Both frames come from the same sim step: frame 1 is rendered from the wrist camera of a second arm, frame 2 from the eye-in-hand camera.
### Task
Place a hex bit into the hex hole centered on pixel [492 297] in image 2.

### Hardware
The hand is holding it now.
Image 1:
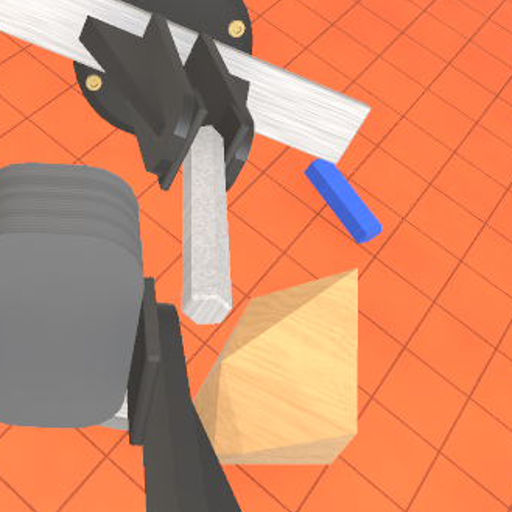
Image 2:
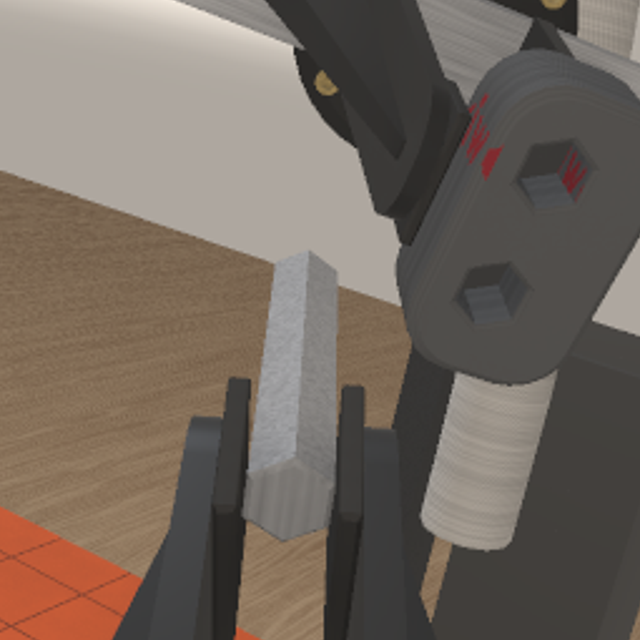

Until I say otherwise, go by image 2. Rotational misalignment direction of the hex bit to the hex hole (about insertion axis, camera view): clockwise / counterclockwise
counterclockwise
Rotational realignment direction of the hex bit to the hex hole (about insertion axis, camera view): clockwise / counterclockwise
clockwise
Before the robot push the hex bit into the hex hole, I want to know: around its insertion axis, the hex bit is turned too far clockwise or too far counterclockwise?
Too far counterclockwise
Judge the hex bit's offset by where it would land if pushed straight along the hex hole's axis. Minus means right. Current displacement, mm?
22.5 mm
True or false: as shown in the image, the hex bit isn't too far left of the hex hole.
False
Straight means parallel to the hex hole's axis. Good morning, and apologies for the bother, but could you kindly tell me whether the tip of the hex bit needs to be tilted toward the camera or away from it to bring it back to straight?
Toward
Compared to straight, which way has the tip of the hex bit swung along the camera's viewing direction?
Away from the camera
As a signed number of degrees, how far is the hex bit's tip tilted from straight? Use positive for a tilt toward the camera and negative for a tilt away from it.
-5.8°
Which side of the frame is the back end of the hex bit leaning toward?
Left
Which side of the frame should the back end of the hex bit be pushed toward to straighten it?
Right
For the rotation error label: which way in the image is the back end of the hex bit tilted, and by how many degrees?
Left, 2.3°
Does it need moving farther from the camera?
Yes.
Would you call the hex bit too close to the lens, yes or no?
Yes
